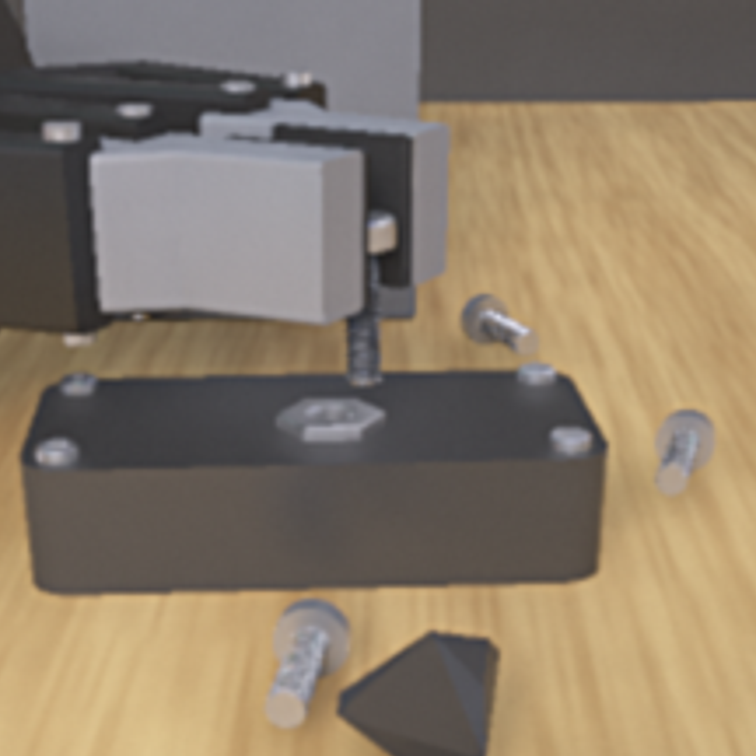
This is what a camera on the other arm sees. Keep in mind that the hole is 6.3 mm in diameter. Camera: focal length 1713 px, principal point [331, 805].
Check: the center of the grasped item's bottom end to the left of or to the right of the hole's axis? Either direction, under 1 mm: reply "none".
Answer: Right
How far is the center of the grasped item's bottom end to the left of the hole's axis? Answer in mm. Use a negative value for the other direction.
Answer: -5
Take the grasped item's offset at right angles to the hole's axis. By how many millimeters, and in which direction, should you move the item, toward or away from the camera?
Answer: 2 mm away from the camera
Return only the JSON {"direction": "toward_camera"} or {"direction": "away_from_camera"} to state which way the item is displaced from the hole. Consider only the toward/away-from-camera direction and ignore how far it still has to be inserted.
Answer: {"direction": "toward_camera"}
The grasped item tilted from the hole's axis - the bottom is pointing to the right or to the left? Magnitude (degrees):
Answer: 2° right
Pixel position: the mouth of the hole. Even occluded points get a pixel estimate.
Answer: [330, 412]
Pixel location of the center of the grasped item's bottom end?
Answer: [364, 379]
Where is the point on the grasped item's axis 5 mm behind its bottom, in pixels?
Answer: [363, 343]
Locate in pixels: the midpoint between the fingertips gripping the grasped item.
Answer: [388, 221]
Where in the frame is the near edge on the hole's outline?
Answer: [330, 419]
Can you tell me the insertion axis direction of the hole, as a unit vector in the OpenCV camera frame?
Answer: [0.01, 0.86, 0.51]
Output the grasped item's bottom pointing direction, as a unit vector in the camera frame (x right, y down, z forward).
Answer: [0.05, 0.87, 0.48]
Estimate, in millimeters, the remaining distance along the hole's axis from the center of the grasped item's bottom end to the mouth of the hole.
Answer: 5 mm
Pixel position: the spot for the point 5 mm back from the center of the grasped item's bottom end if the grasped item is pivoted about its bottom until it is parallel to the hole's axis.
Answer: [364, 343]
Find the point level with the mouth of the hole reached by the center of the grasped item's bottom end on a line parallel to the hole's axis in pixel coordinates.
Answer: [364, 417]
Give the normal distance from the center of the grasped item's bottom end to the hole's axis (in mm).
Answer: 5
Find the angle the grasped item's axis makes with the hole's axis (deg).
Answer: 3
